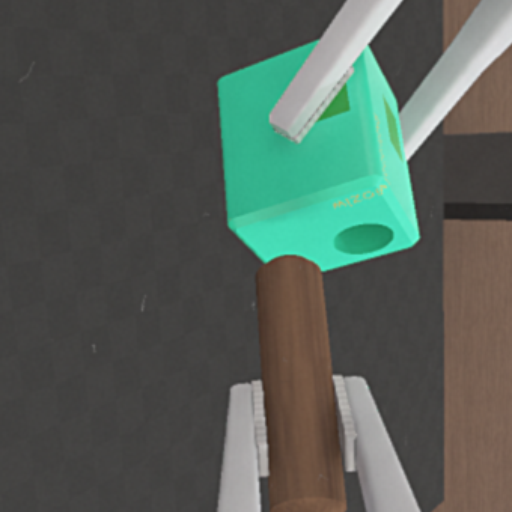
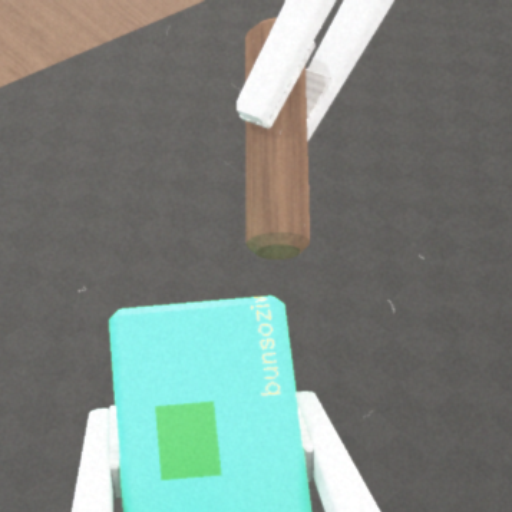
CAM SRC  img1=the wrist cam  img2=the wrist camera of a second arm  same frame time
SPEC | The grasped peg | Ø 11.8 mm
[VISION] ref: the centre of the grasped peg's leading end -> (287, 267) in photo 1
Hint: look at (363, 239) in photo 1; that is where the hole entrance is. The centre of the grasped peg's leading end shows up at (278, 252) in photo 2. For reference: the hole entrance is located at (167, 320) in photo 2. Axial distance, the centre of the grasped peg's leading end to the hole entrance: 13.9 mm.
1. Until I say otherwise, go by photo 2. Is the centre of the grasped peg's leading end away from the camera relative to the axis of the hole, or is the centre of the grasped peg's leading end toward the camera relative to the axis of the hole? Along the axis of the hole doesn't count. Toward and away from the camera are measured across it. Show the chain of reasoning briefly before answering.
Photo 2: leading end at (278, 252), hole at (167, 320)
Photo 1: leading end at (287, 267), hole at (363, 239)
Let g be the gap along the axis, d the offset away from photo 2's camera, and s the offset to the right in photo 2
s ≈ 20.9 mm
In photo 2 it looks 10.6 mm out along the axis: 0.96 g - 0.29 d + 0.02 s = 10.6
In photo 1 it looks -13.9 mm across the axis (right is positive): -0.99 d - 0.15 s = -13.9
Solving: g = 13.9 mm, d = 10.9 mm
Answer: Away
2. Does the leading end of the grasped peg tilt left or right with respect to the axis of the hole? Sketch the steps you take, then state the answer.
Leading end at (278, 252)
20 mm back along its center line: (276, 154)
If it were straight, that would be at (265, 155)
The difference has a component of 11.3 px right
At about 5.27 px/mm, that's 11.3 / 5.27 = 2.1 mm
Its rear end leans asin(2.1 / 20) = 6° that way, so its leading end points left
Answer: Left
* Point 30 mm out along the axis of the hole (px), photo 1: (383, 378)
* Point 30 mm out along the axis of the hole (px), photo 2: (153, 162)
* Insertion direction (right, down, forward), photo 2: [0.08, 0.96, -0.27]
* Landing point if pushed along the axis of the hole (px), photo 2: (287, 323)
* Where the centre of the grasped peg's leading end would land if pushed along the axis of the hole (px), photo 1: (281, 201)
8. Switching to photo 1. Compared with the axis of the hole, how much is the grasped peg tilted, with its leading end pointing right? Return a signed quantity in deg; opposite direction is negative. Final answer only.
0
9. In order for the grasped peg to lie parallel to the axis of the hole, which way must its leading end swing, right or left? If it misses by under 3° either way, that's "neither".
neither
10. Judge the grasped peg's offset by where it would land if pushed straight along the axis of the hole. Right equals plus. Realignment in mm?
14.8 mm
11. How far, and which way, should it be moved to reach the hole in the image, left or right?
14.8 mm right
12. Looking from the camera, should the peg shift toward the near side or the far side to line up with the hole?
Far side
